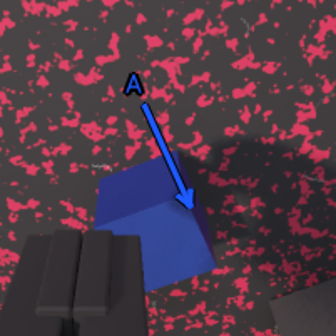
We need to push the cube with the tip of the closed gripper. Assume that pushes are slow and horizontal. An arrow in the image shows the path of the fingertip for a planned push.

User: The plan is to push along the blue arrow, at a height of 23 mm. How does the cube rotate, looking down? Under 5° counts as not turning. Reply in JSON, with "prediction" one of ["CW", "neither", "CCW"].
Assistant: {"prediction": "CW"}

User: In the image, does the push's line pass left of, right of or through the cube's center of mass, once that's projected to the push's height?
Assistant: Right of it

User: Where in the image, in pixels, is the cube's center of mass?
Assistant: (155, 221)

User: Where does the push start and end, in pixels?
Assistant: From (144, 105) to (189, 205)
